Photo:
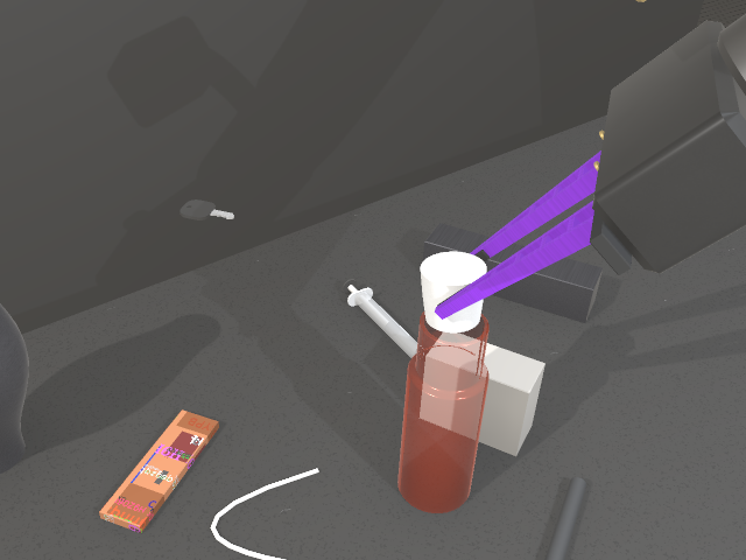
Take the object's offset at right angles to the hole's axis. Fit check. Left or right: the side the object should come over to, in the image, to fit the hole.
Right

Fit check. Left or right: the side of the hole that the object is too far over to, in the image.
Left

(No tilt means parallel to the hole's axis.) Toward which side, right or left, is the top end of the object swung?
left

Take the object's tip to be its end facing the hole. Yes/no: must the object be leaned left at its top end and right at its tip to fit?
no

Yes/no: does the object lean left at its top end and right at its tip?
yes

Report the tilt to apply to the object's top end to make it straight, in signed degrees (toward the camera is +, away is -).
+3°

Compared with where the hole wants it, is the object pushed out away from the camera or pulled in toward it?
Pushed out

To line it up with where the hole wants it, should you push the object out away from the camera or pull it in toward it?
Pull in

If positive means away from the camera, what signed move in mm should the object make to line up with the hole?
-2.5 mm
